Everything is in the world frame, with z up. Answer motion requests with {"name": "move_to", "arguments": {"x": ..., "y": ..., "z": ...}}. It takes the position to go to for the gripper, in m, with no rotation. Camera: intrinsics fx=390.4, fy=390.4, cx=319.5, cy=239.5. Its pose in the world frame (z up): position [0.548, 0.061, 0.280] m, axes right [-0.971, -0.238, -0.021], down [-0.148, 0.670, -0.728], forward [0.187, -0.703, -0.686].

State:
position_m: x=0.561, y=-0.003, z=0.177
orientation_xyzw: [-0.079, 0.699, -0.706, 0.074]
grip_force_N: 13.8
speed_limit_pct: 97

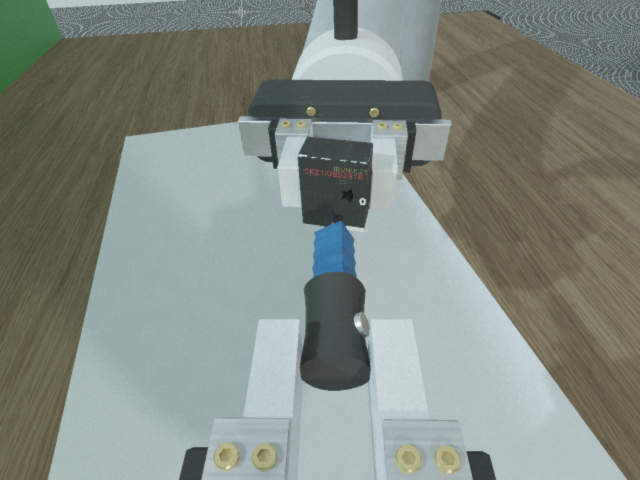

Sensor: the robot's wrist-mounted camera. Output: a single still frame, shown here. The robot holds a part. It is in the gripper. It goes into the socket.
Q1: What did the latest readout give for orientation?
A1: [-0.079, 0.699, -0.706, 0.074]
